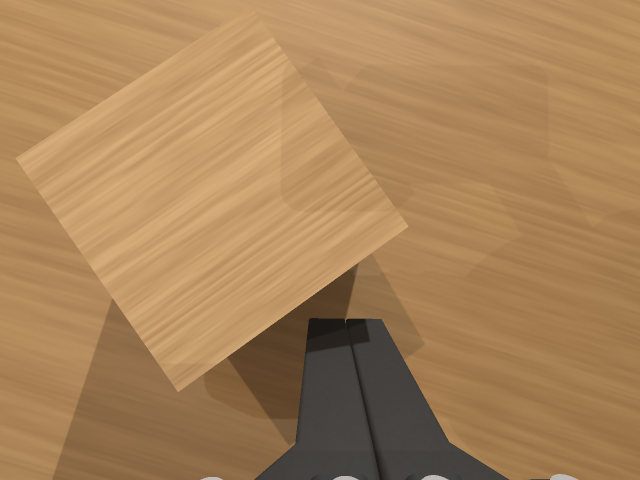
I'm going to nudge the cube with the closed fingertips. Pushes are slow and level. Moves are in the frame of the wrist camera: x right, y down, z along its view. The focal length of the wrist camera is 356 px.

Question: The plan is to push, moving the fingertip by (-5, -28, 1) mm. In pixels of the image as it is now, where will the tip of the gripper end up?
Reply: (322, 249)

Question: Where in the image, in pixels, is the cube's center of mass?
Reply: (240, 211)

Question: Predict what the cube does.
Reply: It slides, and turns counterclockwise by about 20° (seen from above).

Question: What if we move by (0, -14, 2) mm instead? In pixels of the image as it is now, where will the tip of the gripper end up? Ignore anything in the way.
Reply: (343, 302)
